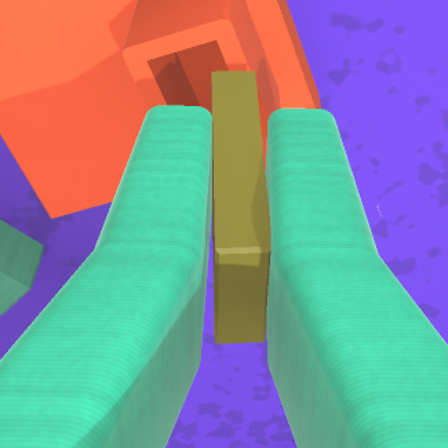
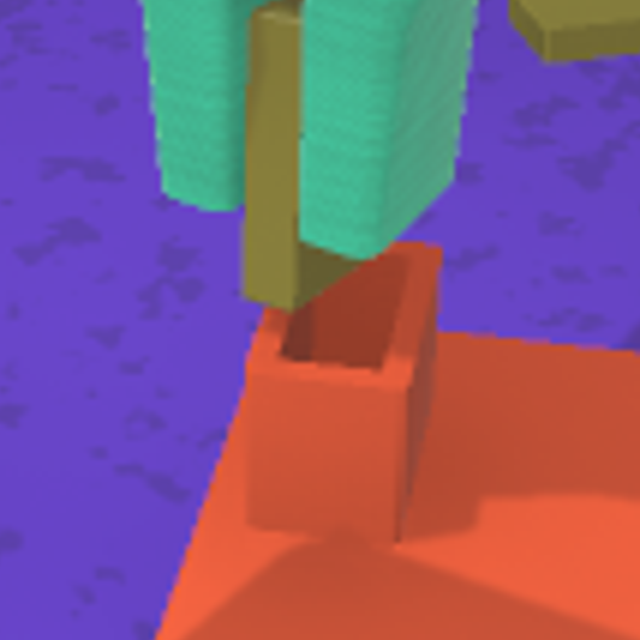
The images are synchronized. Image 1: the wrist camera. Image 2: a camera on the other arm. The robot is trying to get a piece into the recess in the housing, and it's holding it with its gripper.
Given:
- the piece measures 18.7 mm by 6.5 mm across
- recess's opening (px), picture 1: x=207, y=110
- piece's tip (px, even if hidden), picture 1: x=232, y=115
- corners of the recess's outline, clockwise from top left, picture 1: x=146, y=60, x=216, y=39, x=264, y=156, x=199, y=174
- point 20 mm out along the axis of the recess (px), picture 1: x=201, y=198
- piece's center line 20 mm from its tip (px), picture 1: x=237, y=220
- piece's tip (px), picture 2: x=311, y=278
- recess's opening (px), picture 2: x=347, y=305
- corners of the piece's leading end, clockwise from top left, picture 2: x=247, y=300, x=328, y=245, x=371, y=257, x=292, y=312
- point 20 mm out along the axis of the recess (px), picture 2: x=352, y=142
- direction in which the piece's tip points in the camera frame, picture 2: [-0.03, 0.85, 0.52]
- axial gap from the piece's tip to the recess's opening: 2.9 mm
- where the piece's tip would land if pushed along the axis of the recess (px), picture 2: x=310, y=300
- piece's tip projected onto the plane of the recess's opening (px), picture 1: x=232, y=104

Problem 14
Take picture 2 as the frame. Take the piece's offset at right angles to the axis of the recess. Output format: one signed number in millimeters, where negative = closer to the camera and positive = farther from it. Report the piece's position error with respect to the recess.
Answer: 0.9

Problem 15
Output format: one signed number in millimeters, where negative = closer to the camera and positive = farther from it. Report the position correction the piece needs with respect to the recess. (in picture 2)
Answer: -0.9

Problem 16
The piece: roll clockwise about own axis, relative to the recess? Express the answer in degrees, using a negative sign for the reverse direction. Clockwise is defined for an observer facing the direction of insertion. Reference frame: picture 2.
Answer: +20

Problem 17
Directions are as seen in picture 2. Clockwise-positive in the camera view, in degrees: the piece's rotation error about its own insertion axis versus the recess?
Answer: 20°

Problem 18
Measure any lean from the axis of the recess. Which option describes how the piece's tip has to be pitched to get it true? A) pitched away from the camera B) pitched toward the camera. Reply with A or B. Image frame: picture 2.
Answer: A

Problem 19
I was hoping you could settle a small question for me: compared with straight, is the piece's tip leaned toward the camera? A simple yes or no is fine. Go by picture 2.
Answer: Yes

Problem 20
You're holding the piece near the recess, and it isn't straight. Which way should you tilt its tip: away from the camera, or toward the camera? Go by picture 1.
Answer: away

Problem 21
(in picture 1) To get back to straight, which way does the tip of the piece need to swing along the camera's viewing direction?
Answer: Away from the camera

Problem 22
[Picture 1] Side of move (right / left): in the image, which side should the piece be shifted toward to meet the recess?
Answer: Left

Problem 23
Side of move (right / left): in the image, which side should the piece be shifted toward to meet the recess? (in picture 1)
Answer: Left

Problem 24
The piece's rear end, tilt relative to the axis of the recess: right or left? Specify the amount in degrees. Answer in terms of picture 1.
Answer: right, 3°
